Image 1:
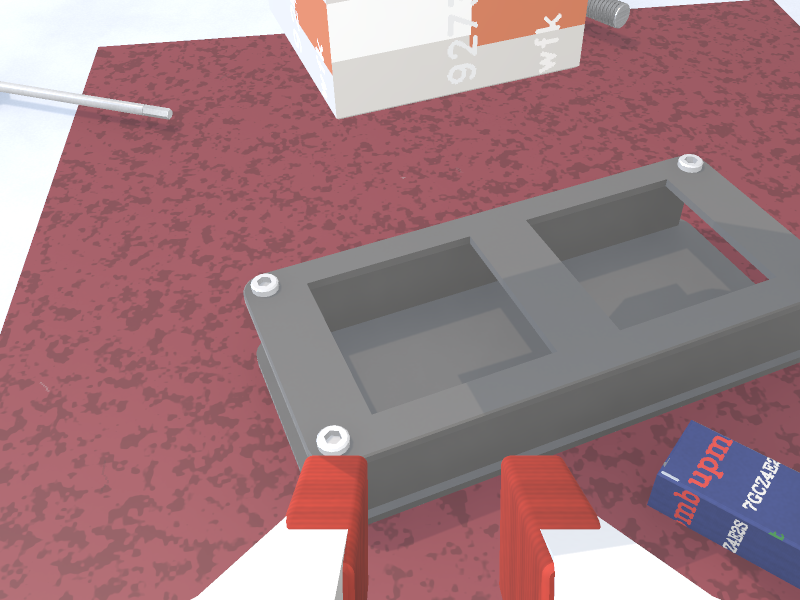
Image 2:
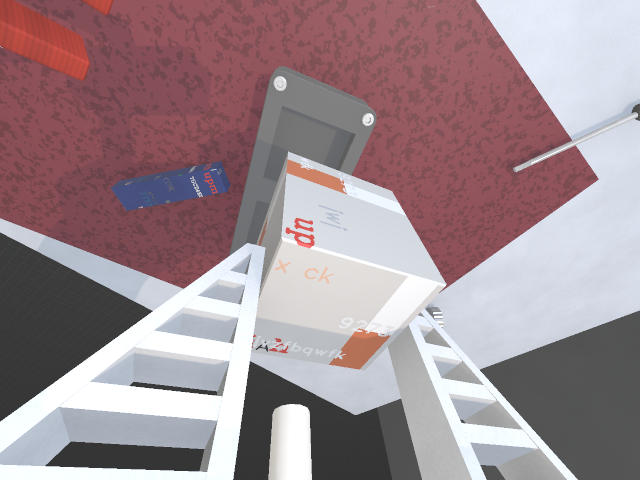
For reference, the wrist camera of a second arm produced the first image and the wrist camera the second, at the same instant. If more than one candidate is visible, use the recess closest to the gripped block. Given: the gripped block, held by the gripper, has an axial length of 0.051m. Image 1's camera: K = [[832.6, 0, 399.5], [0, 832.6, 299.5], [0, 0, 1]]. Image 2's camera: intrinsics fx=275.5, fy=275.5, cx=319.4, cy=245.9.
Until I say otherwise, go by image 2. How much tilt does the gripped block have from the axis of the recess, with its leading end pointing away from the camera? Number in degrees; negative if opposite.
0
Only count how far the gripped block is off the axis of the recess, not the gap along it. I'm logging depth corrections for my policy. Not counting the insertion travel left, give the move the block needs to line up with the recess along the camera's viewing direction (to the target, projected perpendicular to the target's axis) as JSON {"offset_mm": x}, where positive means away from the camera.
{"offset_mm": -1.4}
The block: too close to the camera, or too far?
Too far
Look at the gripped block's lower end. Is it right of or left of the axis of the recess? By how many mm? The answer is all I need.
right, 3.5 mm
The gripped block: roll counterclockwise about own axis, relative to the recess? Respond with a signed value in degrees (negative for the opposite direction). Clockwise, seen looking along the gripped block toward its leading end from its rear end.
-2
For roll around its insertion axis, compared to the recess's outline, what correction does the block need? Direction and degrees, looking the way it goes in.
Counterclockwise 2°
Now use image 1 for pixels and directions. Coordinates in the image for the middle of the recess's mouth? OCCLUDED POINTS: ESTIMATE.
(426, 315)
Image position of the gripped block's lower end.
(414, 37)
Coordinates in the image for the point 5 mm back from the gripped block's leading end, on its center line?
(414, 10)
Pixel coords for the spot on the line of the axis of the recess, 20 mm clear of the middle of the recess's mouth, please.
(425, 249)
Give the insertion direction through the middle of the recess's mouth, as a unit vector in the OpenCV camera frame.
[0.03, 0.72, 0.69]
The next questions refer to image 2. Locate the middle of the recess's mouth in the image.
(307, 157)
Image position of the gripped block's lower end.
(320, 217)
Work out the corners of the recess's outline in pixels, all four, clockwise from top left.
(282, 105), (355, 134), (327, 198), (262, 178)
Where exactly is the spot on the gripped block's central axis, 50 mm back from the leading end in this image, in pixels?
(333, 317)
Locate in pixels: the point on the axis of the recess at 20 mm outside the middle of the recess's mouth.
(308, 170)
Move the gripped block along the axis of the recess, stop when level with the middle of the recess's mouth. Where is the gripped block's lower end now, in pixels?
(313, 158)
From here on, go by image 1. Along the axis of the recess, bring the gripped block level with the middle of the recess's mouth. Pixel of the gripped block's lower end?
(418, 305)
